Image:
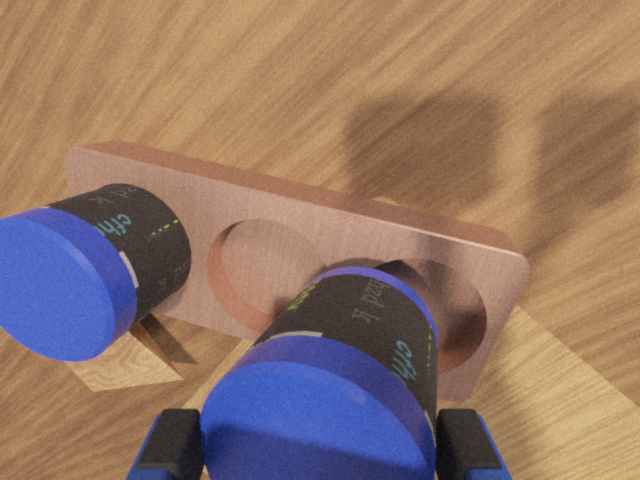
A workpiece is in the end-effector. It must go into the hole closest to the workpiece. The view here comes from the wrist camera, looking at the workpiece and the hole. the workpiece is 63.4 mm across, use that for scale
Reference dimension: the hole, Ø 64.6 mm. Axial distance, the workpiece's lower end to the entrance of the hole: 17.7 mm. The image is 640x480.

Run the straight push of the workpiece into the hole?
No. Swing the workpiece's rear end 5.8 deg right and 5.8 deg away from the camera, pivoting on its leading end. Shift the workpiece 21.9 mm right and 2.1 mm away from the camera. Then slide it straight in.

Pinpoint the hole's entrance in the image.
(412, 321)

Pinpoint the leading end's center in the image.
(361, 334)

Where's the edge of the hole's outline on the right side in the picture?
(486, 329)

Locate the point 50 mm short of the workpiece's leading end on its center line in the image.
(327, 416)

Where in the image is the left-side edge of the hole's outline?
(344, 313)

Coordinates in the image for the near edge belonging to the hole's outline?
(419, 258)

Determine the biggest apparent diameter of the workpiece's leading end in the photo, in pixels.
140 px

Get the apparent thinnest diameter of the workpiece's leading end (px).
118 px

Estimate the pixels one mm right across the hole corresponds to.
2.2

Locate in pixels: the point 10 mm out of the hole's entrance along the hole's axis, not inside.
(412, 334)

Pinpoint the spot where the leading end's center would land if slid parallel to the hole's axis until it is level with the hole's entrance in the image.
(365, 311)

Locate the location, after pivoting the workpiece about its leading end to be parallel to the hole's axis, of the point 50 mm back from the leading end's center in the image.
(343, 432)
